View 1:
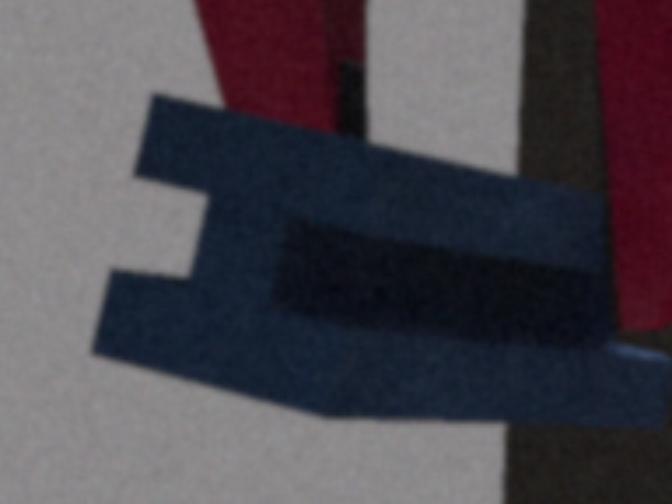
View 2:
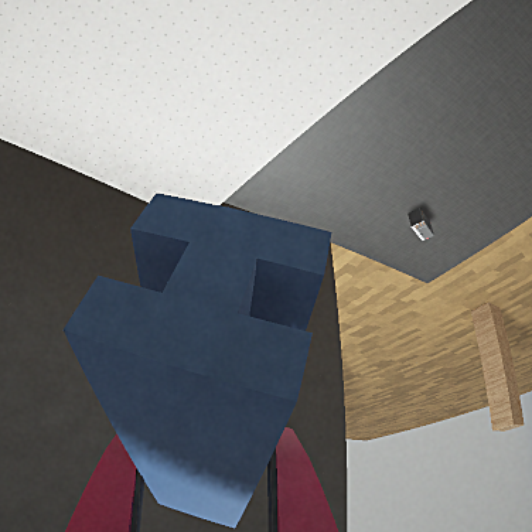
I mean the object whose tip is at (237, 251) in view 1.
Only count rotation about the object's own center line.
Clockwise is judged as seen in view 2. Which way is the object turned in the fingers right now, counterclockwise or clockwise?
clockwise

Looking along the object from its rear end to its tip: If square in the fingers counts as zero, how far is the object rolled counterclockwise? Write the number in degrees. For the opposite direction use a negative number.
16

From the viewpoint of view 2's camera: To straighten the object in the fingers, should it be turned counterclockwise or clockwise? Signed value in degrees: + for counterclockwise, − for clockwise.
16

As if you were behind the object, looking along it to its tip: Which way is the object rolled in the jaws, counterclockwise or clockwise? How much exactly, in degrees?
counterclockwise, 16 deg

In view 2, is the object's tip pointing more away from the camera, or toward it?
toward
